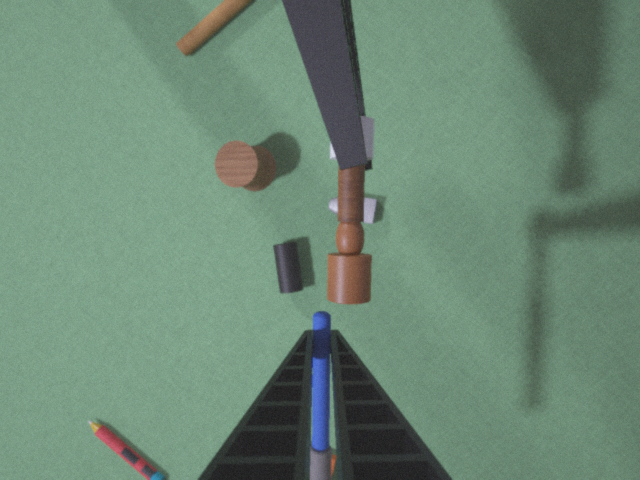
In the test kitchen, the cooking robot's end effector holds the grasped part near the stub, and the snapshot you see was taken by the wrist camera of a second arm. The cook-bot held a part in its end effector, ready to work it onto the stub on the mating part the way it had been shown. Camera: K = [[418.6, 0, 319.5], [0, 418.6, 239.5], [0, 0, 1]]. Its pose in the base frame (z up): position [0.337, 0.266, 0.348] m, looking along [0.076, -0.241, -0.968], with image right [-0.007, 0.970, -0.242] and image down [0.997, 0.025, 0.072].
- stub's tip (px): (322, 312)
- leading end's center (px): (348, 299)
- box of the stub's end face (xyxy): [316, 311, 328, 313]
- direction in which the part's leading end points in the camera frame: [-0.02, 1.00, 0.07]
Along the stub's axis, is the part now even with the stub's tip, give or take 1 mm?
no
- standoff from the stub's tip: 8 mm
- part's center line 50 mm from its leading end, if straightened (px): (350, 179)
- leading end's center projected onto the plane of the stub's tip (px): (348, 318)
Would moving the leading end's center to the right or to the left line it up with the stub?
left
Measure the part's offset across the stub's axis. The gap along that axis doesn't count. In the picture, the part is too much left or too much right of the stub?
Too much right
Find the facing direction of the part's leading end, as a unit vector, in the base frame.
[1.00, -0.01, 0.01]
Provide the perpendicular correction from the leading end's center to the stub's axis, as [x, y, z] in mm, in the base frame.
[0.1, -13.2, -7.0]
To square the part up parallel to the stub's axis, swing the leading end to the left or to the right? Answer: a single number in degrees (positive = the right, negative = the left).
0
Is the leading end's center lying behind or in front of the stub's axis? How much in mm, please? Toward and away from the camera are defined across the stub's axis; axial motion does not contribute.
in front, 10 mm
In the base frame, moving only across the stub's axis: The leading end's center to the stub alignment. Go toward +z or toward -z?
-z
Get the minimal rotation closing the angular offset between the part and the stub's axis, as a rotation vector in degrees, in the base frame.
[0, 0, 0]
